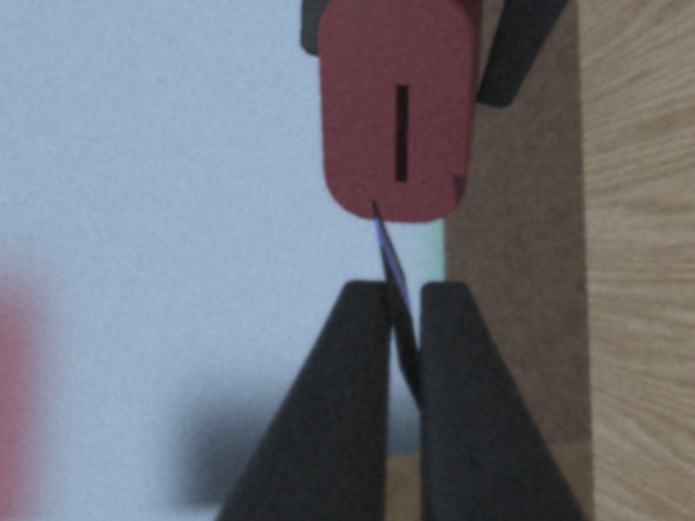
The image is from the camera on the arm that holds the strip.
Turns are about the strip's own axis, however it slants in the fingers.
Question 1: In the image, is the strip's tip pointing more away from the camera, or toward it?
away
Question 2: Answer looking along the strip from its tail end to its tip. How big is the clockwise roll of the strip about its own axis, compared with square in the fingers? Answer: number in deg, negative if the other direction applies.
-17
